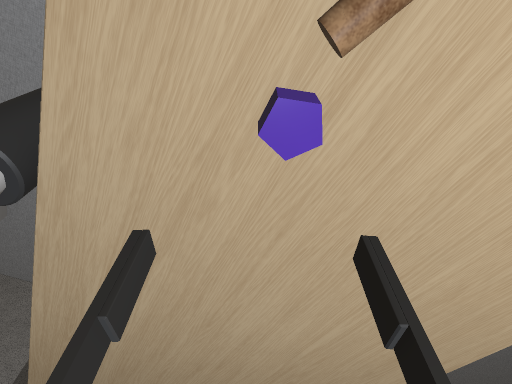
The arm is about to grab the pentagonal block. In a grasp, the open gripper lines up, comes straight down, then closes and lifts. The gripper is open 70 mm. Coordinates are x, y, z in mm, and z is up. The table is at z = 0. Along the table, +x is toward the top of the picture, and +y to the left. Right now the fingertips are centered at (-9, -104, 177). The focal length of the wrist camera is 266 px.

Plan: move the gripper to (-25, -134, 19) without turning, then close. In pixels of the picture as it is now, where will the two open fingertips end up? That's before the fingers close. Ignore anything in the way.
(253, 120) and (334, 122)

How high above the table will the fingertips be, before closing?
19 mm

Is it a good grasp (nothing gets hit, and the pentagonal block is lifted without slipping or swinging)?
Yes

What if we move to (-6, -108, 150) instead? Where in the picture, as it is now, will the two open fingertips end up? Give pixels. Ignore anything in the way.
(183, 189) and (349, 193)

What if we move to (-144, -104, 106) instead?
(216, 292) and (297, 294)

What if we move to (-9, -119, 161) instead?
(204, 212) and (383, 217)

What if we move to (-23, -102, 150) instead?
(175, 220) and (327, 224)

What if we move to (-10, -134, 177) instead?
(240, 244) and (442, 249)

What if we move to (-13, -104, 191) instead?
(141, 283) and (366, 288)

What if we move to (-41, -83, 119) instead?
(163, 208) and (280, 211)
